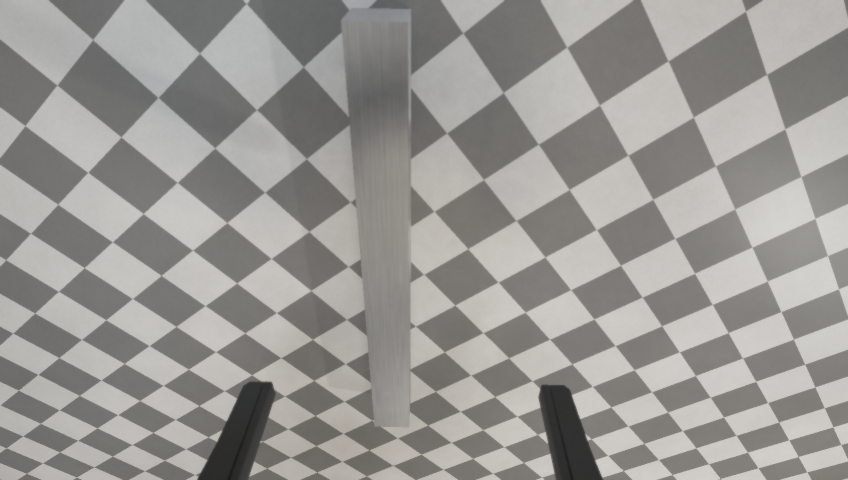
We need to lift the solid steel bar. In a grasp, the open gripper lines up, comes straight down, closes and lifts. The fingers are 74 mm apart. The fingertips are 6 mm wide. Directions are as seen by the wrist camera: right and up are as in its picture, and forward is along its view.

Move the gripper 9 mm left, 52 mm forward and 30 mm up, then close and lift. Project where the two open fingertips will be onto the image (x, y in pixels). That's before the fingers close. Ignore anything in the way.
(295, 267) and (483, 269)

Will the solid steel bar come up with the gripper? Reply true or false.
true

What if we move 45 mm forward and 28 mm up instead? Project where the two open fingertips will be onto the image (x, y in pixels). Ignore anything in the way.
(313, 274) and (509, 276)

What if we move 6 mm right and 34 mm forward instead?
(323, 356) and (533, 358)
